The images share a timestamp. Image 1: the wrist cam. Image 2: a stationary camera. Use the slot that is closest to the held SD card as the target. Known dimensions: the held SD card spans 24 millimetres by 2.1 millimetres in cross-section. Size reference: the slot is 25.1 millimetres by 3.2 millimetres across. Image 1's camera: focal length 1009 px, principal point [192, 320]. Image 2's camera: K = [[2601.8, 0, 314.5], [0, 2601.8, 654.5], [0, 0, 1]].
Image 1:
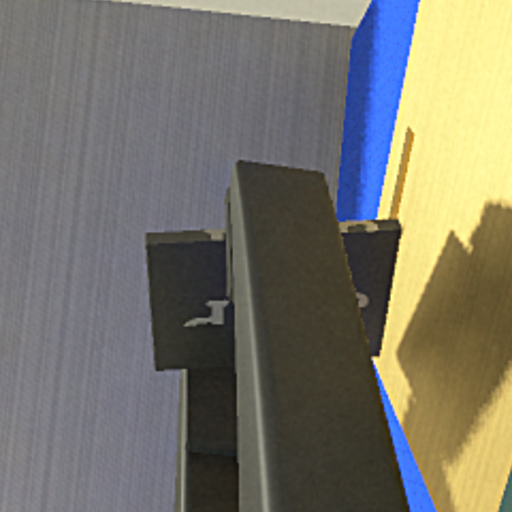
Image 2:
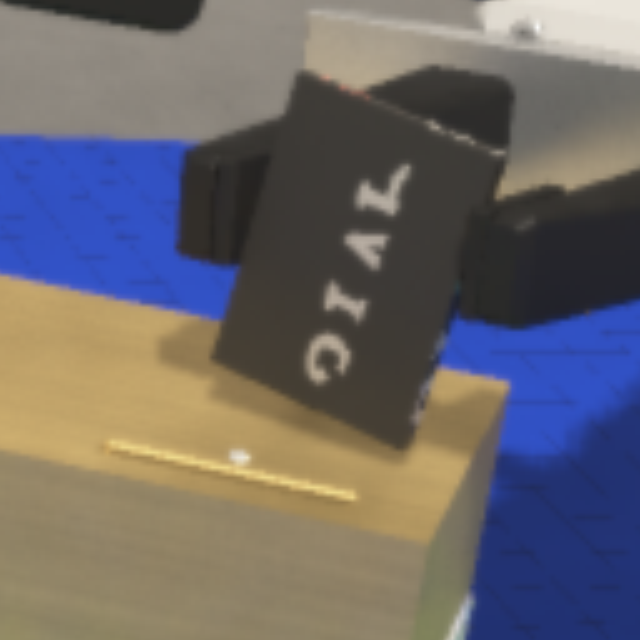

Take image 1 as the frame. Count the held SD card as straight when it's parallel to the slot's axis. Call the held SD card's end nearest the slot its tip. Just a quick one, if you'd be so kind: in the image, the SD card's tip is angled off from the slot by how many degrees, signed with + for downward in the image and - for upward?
-7°
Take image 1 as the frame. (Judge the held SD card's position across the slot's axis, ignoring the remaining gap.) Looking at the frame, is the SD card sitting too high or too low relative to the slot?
Too low
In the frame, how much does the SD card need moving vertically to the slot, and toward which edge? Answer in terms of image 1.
10.6 mm, toward the top edge
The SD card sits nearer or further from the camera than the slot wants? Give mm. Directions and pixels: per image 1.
Nearer, 13.6 mm.
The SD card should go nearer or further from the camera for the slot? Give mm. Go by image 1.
Further, 13.6 mm.
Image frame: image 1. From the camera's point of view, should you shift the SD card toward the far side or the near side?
The far side
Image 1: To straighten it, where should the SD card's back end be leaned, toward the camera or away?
It should be leaned toward the camera.
